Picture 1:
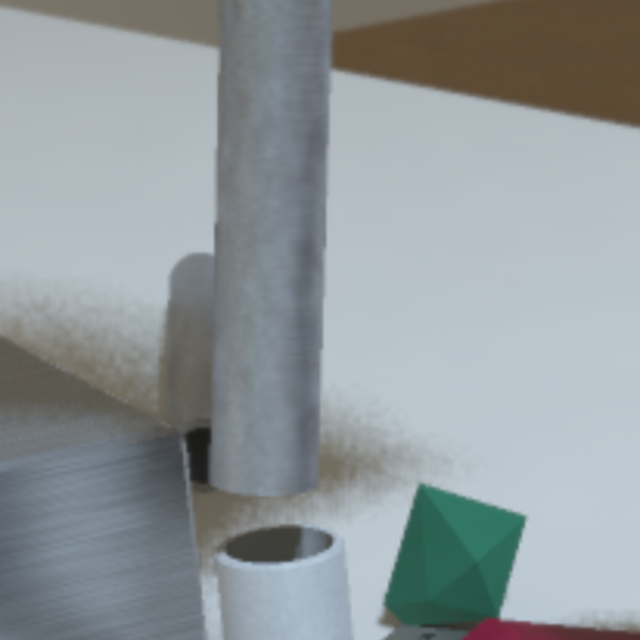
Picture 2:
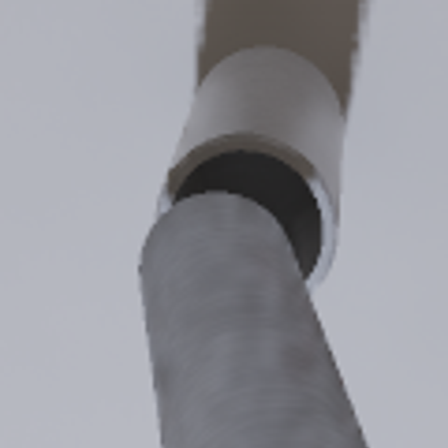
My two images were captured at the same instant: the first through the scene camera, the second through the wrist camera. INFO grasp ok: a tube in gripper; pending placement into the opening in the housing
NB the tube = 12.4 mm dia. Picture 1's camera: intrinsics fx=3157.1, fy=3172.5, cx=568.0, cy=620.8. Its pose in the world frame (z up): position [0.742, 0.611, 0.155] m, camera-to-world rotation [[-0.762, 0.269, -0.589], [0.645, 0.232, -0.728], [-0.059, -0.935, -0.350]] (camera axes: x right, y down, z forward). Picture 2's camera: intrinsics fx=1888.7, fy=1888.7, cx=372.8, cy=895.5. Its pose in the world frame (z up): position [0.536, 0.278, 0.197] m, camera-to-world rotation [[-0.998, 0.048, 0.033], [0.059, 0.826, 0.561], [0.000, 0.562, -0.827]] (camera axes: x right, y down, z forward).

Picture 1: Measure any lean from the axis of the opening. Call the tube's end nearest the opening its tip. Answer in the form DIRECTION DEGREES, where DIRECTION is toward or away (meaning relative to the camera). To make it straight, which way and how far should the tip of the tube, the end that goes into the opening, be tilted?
away 4
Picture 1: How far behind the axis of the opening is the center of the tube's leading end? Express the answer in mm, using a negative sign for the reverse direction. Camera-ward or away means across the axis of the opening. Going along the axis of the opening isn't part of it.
-2
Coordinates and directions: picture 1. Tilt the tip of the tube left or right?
Right
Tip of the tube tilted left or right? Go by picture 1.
Left
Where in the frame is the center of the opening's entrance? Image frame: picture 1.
(279, 544)
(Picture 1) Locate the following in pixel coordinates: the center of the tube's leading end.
(264, 483)
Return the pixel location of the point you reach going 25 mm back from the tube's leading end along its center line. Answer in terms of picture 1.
(269, 266)
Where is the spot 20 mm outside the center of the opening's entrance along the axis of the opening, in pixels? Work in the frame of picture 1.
(263, 378)
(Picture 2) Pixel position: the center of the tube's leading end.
(217, 273)
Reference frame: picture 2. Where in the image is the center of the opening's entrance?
(246, 230)
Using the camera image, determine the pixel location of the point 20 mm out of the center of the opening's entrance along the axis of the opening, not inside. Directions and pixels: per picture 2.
(231, 304)
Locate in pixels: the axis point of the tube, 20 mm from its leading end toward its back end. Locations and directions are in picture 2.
(237, 353)
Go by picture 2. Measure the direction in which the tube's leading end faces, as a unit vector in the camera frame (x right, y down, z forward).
[-0.14, -0.55, 0.82]
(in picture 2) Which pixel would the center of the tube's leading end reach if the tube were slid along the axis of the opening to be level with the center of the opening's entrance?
(224, 244)
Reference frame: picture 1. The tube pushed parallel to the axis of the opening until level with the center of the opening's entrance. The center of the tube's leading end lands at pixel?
(270, 551)
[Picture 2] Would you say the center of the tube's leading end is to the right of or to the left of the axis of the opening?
Left
